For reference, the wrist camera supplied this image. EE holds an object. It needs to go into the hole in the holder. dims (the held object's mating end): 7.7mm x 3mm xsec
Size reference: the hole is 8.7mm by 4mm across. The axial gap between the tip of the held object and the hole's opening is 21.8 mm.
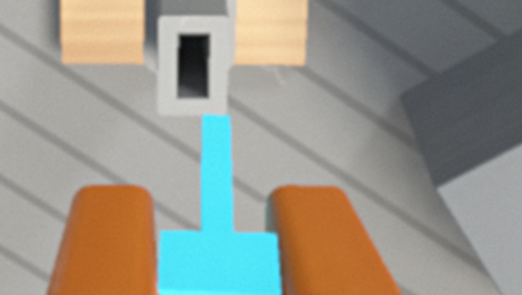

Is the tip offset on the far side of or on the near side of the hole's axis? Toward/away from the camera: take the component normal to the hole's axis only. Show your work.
Tip at (215, 145), hole at (192, 66)
Gap along the axis ≈ 21.8 mm
Pushed straight in, it lands at (208, 70)
Its miss has a component of 5.7 px to the far side
Scale that way ≈ 7.42 px/mm
Offset = 5.7 / 7.42 = 0.8 mm
=> Far side
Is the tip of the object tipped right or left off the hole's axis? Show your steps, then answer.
Tip at (215, 145)
20 mm back along its center line: (216, 244)
If it were straight, that would be at (222, 231)
The difference has a component of 7.4 px left
At about 10.13 px/mm, that's 7.4 / 10.13 = 0.7 mm
Its rear end leans asin(0.7 / 20) = 2° that way, so its tip points right
=> Right
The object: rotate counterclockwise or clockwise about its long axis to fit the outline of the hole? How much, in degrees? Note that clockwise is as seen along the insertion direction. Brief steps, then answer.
Across its tip, its midline runs from (201, 145) to (229, 145)
Matched to the hole, that would run from (201, 145) to (229, 145)
So it's rolled about 0°
=> 0°
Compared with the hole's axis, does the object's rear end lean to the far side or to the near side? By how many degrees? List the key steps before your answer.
Tip at (215, 145)
20 mm back along its center line: (216, 244)
If it were straight, that would be at (222, 231)
The difference has a component of 13.2 px to the far side
At about 8.89 px/mm, that's 13.2 / 8.89 = 1.5 mm
Its rear end leans asin(1.5 / 20) = 4° that way, so its tip points to the near side
=> 4° to the far side
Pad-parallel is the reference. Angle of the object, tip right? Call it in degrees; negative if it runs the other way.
3
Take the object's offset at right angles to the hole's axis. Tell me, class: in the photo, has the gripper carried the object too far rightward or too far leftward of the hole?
It has carried it too far rightward.
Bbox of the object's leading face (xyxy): [201, 114, 230, 175]
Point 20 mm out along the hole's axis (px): (197, 133)
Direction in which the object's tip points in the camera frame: [0.08, -0.45, 0.89]
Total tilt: 5°
